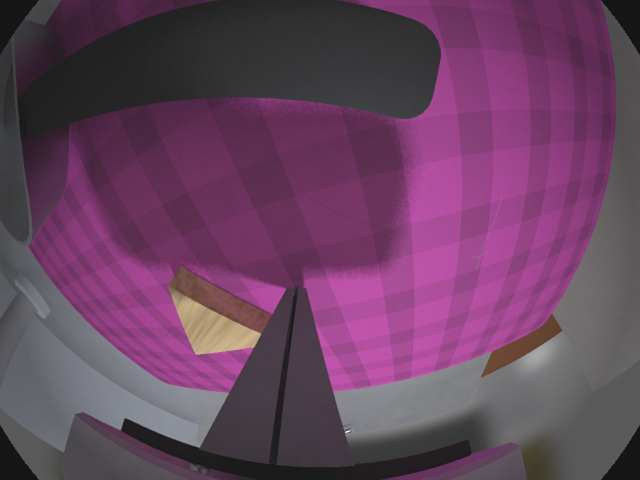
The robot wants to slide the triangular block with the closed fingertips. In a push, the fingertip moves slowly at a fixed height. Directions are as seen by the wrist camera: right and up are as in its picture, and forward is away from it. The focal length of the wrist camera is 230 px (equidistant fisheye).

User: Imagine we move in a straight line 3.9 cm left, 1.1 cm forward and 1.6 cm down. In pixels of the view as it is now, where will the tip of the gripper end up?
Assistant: (229, 313)

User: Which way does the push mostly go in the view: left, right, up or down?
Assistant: left

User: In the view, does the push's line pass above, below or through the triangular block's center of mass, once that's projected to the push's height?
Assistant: Through it

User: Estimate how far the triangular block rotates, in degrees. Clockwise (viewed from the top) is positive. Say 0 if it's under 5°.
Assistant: 0

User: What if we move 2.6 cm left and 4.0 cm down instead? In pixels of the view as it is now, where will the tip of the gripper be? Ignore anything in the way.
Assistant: (249, 363)

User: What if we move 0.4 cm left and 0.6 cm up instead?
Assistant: (288, 280)
